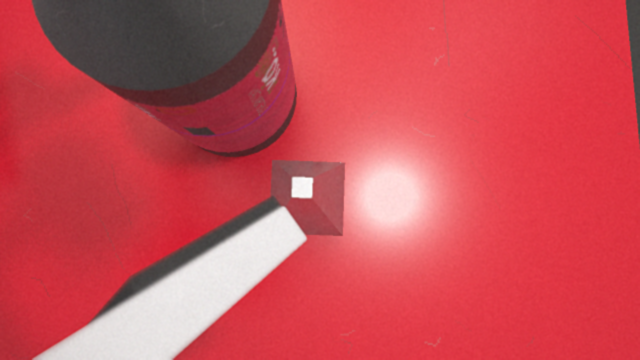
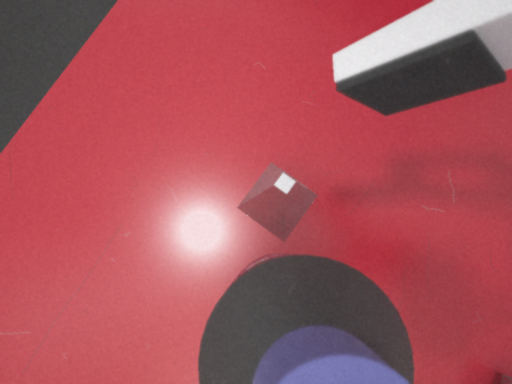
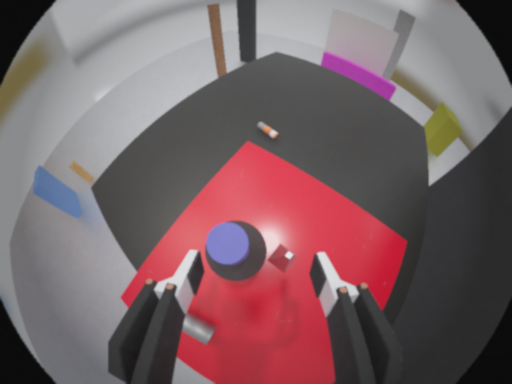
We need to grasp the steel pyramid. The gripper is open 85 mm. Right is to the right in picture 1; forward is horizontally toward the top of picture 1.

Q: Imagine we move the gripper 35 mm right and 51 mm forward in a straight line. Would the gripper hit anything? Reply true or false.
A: false
